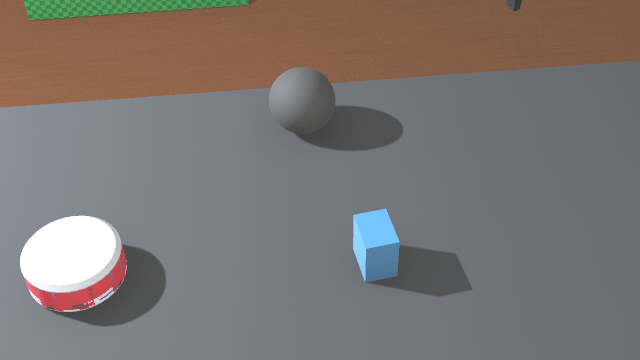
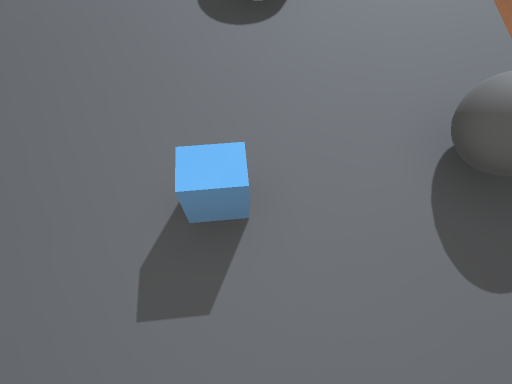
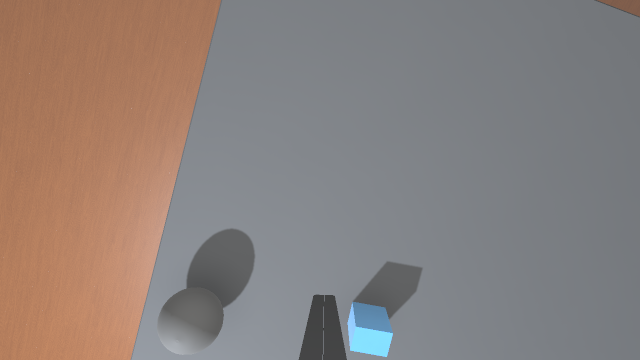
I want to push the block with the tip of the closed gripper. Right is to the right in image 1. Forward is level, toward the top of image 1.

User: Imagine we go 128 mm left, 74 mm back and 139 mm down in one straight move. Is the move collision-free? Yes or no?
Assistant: Yes
